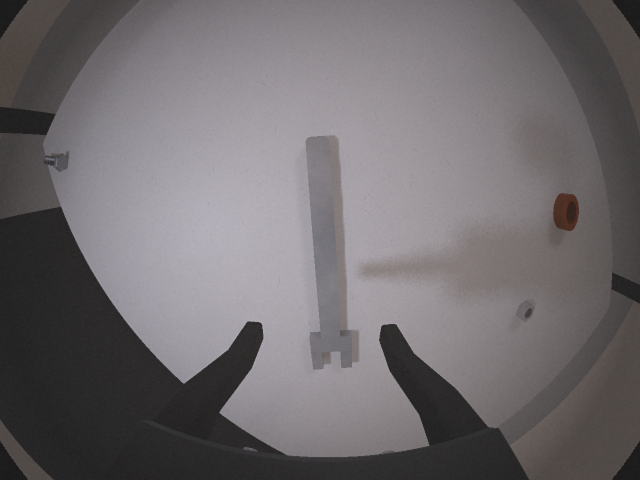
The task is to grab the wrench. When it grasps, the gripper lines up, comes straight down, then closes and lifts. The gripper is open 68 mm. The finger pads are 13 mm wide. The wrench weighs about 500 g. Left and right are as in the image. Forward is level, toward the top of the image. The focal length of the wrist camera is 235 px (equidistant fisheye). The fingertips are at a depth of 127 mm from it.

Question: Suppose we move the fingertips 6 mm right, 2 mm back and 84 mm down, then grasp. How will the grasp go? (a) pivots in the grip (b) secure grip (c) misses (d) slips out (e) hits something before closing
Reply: c

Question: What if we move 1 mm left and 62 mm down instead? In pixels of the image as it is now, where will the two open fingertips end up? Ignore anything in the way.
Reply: [280, 288] and [363, 290]

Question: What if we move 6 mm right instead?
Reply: [272, 332] and [389, 333]

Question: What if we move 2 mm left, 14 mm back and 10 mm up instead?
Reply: [258, 359] and [376, 362]

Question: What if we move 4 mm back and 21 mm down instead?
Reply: [270, 318] and [372, 320]
